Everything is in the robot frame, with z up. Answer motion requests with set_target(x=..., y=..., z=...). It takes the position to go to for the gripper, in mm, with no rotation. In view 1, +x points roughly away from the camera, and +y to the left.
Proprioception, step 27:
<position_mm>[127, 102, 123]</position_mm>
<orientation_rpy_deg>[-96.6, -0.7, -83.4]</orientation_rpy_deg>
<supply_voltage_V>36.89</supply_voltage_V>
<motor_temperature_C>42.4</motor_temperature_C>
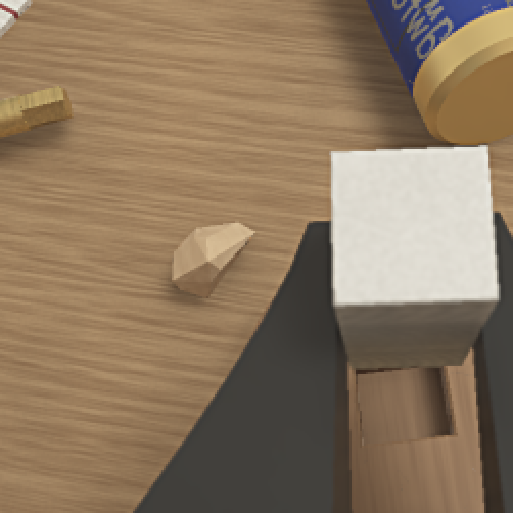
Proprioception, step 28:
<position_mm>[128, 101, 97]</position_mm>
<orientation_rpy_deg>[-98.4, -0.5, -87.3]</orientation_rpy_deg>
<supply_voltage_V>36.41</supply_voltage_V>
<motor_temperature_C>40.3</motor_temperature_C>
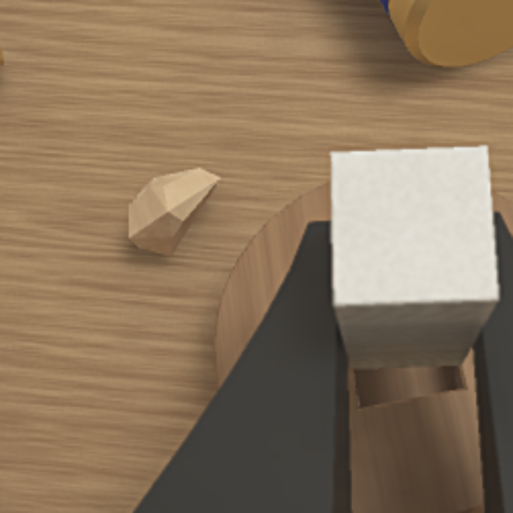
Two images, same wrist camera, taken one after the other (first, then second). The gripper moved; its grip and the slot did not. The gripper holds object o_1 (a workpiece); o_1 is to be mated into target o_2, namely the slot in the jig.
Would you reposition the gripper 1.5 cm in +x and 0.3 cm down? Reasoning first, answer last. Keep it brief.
Now at [128, 101, 97]
Move by [15, 0, -3]
x: 128 + 15 = 143
y: 101 + 0 = 101
z: 97 - 3 = 94
Answer: set_target(x=143, y=101, z=94)
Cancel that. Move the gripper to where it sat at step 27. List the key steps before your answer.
Now at [128, 101, 97]
Move by [-1, 1, 26]
x: 128 - 1 = 127
y: 101 + 1 = 102
z: 97 + 26 = 123
Answer: set_target(x=127, y=102, z=123)
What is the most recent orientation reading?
[-98.4, -0.5, -87.3]
